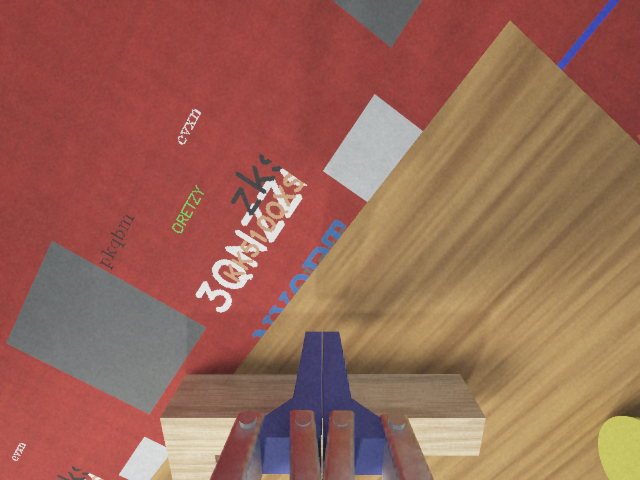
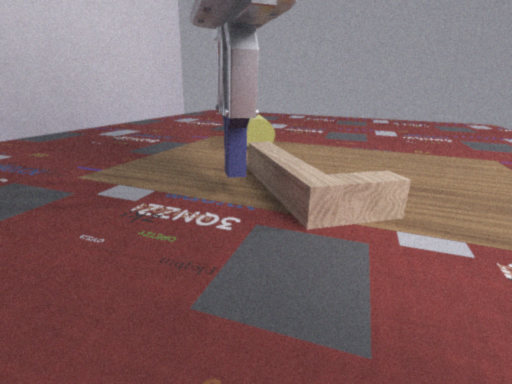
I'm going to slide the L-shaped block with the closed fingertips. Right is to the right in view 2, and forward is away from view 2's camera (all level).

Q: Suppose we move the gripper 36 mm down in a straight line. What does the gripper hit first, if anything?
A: The table
